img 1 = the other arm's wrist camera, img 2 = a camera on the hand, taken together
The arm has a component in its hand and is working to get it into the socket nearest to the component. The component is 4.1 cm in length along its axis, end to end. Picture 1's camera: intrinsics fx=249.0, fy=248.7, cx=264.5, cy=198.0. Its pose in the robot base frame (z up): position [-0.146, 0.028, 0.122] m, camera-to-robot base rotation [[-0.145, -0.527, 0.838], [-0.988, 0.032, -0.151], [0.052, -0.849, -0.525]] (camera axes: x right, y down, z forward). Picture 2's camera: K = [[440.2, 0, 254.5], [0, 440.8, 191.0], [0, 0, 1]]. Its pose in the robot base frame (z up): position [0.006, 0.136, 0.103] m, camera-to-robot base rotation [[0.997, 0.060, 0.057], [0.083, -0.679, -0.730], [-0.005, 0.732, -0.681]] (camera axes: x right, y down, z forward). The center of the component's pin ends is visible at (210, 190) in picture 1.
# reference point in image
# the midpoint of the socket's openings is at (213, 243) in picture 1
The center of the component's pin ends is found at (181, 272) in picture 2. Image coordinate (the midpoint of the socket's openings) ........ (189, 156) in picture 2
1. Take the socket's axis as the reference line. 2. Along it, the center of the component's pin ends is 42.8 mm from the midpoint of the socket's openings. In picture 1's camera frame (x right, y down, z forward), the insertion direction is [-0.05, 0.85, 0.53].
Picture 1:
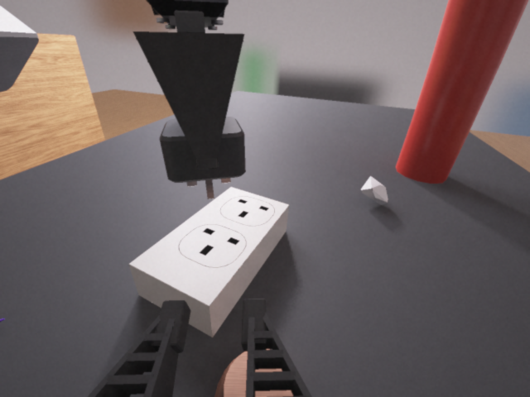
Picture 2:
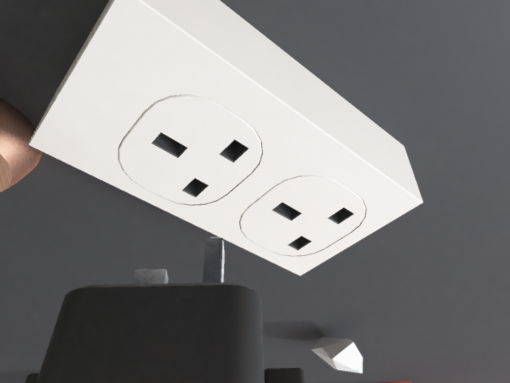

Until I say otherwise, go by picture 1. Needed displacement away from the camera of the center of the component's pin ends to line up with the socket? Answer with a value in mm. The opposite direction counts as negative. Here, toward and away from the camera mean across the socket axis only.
-2
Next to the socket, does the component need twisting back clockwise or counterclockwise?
clockwise
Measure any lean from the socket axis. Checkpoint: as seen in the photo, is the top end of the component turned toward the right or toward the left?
left
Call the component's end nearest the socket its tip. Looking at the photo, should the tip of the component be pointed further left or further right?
It should be pointed further left.
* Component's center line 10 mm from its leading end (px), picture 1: (208, 176)
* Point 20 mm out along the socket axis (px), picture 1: (211, 221)
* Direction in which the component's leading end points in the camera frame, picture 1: [-0.01, 0.86, 0.51]
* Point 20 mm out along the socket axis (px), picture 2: (182, 203)
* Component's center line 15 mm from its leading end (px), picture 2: (174, 325)
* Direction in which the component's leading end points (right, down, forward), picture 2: [-0.02, -0.70, 0.71]
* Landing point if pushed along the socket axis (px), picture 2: (197, 158)
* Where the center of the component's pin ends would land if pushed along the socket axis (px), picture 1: (213, 241)
